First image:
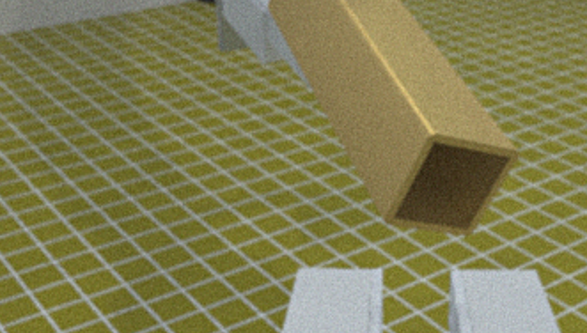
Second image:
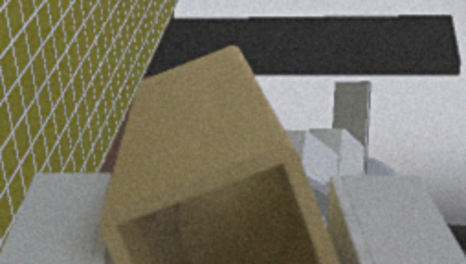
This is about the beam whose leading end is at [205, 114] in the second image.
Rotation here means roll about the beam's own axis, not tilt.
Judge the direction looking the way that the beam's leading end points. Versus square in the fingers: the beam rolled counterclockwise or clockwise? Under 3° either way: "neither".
Counterclockwise
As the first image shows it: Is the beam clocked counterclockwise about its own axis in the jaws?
No
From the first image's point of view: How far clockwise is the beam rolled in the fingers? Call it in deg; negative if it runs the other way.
21
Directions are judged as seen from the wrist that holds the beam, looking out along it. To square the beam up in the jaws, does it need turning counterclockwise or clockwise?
Clockwise
